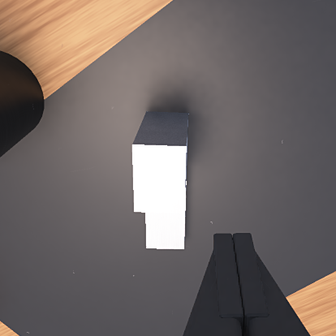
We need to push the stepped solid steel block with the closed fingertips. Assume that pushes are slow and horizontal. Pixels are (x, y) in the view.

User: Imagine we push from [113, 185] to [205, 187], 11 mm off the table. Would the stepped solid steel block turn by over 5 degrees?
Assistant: Yes.
